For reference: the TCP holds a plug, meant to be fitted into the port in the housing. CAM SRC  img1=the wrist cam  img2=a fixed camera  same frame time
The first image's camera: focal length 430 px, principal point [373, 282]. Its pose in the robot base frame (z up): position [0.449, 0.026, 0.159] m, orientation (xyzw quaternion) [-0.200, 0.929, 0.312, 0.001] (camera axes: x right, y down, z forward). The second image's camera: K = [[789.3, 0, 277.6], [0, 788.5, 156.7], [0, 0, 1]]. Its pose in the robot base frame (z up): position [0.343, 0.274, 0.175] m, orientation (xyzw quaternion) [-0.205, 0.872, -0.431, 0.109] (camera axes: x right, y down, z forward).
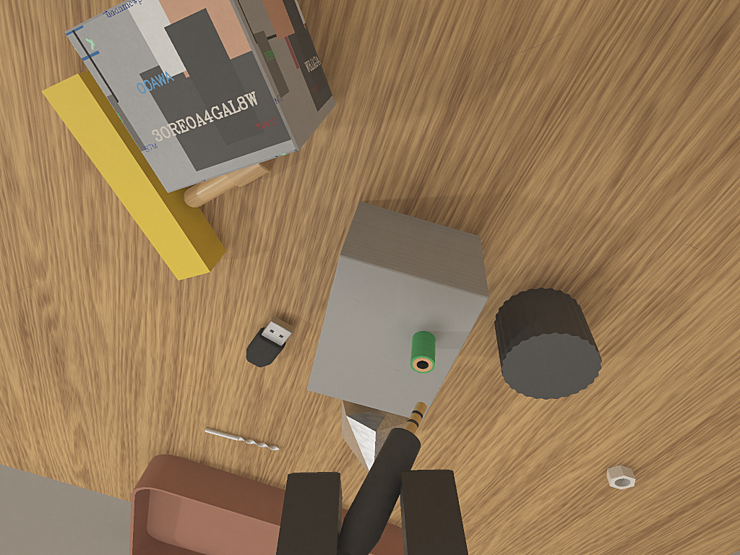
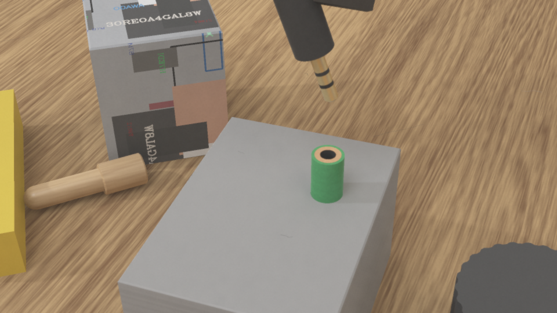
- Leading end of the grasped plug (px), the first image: [422, 404]
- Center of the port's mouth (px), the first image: [422, 364]
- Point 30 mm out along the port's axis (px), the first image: [418, 441]
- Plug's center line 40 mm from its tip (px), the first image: [364, 523]
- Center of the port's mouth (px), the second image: [327, 154]
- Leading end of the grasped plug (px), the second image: [331, 99]
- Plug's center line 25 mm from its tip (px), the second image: [299, 8]
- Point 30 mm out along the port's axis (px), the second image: [331, 51]
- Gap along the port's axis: 17 mm
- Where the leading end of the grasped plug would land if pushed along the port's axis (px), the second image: [330, 154]
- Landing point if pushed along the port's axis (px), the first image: [424, 365]
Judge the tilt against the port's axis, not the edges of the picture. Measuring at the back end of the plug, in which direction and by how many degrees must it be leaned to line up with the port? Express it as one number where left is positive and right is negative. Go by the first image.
-19°
